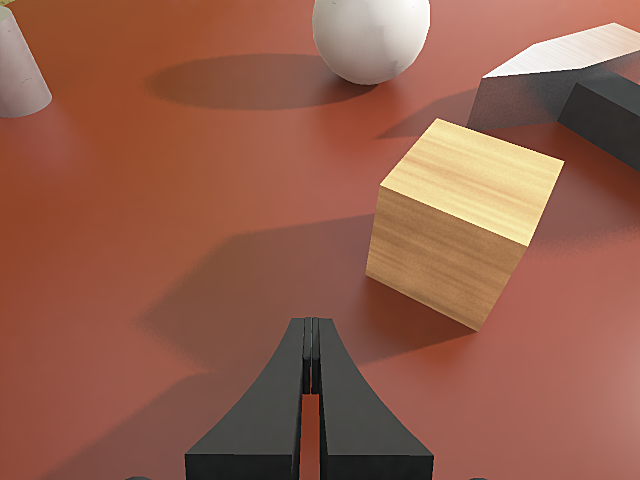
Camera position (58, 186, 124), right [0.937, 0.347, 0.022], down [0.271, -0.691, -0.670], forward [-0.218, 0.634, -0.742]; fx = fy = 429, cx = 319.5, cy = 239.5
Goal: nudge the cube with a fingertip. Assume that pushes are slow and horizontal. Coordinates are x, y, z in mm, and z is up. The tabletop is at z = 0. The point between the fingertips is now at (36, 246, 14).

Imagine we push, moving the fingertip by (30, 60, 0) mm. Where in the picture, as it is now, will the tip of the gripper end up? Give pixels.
(449, 221)

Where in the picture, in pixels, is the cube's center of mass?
(457, 222)

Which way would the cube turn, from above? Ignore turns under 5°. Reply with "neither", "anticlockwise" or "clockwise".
clockwise

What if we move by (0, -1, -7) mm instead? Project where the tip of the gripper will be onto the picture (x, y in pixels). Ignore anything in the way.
(310, 346)
